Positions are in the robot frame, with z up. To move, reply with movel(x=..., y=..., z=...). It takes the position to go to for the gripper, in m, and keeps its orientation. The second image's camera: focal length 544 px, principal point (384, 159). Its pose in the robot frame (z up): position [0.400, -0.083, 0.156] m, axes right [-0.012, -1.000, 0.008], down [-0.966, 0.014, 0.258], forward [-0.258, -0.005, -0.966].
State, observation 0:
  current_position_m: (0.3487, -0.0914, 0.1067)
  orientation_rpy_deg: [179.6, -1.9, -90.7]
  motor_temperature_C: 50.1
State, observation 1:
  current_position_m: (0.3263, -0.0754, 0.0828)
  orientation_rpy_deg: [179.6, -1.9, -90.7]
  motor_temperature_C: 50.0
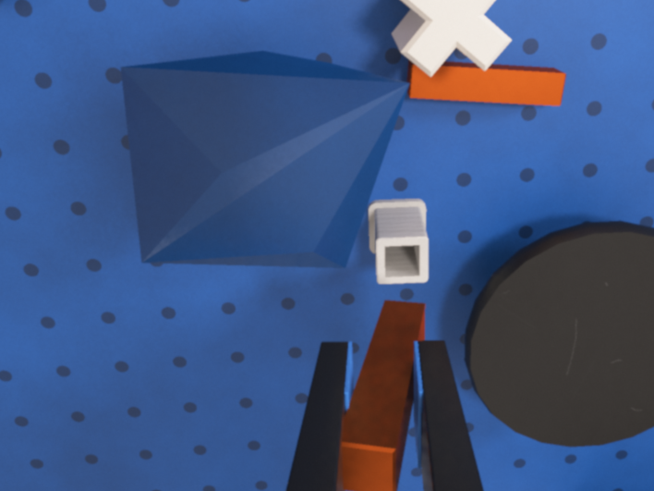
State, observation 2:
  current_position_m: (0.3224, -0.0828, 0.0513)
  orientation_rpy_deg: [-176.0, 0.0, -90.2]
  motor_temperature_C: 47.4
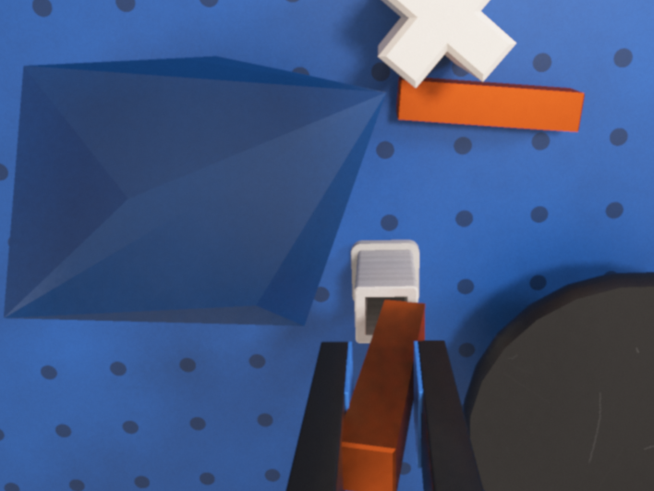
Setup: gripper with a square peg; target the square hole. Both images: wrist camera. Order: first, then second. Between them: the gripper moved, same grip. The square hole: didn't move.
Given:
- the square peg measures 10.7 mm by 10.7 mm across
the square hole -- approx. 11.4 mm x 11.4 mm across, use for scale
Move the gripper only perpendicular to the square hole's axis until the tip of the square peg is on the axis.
movel(x=0.3226, y=-0.0779, z=0.0513)
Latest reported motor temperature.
47.4 C
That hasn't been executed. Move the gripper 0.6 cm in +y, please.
movel(x=0.3224, y=-0.0768, z=0.0513)
